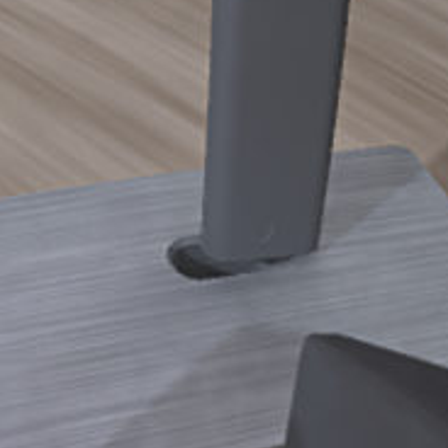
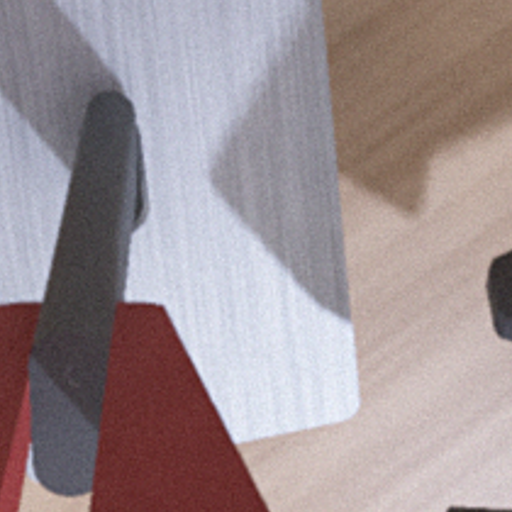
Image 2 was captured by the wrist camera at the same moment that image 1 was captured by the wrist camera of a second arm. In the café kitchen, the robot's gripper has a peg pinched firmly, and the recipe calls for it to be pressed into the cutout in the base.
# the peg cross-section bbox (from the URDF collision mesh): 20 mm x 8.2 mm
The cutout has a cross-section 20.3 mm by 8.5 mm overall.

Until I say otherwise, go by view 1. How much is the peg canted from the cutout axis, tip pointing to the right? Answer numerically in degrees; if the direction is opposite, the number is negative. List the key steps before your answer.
Tip at (260, 243)
30 mm back along its center line: (276, 74)
If it were straight, that would be at (291, 91)
The difference has a component of 18.2 px to the left
At about 6.99 px/mm, that's 18.2 / 6.99 = 2.6 mm
Its tail end leans asin(2.6 / 30) = 5° that way, so its tip points to the right
Final answer: 5
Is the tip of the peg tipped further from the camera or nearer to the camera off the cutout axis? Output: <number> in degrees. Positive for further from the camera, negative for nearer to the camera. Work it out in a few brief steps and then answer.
If it were straight, the peg would be seen about 48° from end-on
It's seen about 56° from end-on
Its tail end leans 56 - 48 = 8° further from the camera, so its tip points nearer to the camera
Final answer: -8
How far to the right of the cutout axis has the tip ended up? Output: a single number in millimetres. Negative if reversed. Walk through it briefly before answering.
Tip at (260, 243), cutout at (232, 251)
Gap along the axis ≈ 1.0 mm
Pushed straight in, it lands at (259, 248)
Its miss has a component of 25.1 px to the right
Scale that way ≈ 6.15 px/mm
Offset = 25.1 / 6.15 = 4.1 mm
Final answer: 4.1
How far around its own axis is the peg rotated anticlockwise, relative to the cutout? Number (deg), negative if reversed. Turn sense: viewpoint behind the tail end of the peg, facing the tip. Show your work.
Across its tip, its midline runs from (201, 249) to (316, 238)
Matched to the cutout, that would run from (203, 253) to (314, 235)
So it's rolled about 6° clockwise
Final answer: -6
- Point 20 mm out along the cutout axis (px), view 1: (251, 154)
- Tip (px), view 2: (111, 149)
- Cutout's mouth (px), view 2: (113, 174)
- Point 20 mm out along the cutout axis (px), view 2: (127, 231)
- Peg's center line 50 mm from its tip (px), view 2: (82, 327)
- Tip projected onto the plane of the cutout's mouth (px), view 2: (110, 147)
